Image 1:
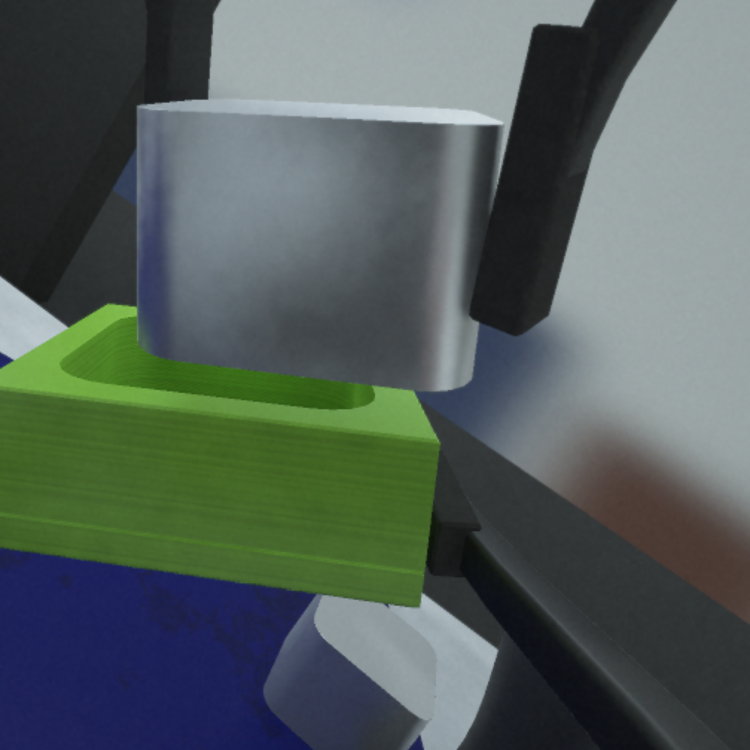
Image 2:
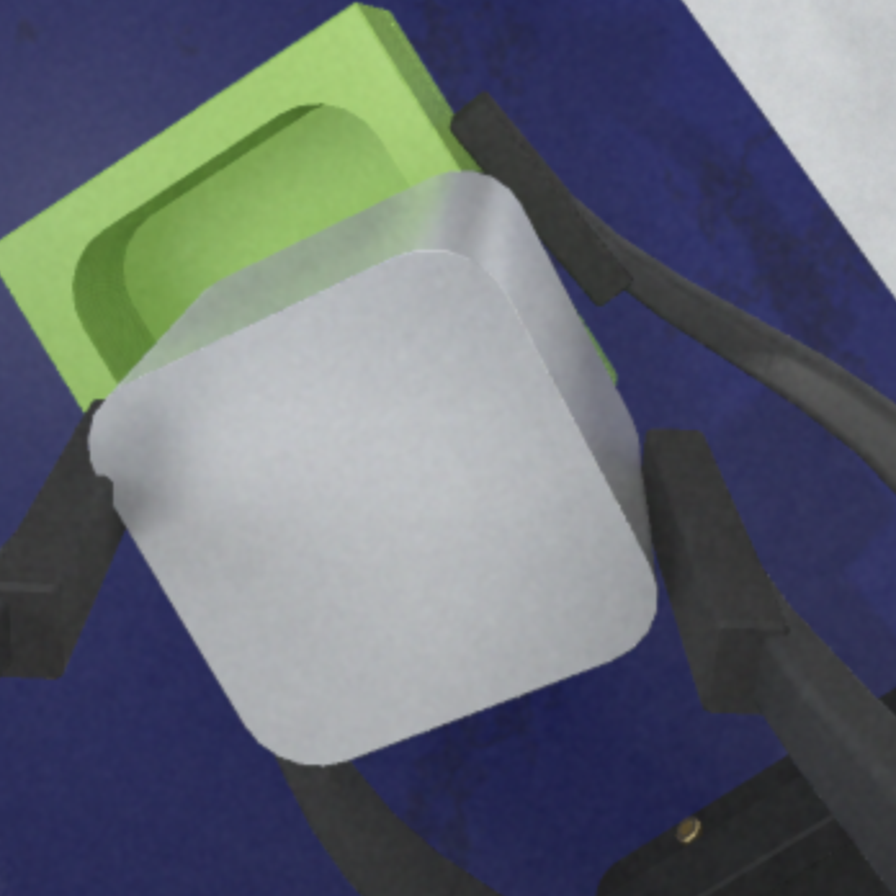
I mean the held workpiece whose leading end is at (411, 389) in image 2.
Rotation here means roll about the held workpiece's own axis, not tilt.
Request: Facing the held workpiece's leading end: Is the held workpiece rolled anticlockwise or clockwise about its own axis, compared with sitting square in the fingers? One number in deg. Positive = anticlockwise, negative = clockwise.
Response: -31
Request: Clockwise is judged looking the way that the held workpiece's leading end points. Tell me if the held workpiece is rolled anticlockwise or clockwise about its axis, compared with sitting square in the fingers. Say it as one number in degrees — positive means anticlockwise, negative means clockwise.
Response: 31
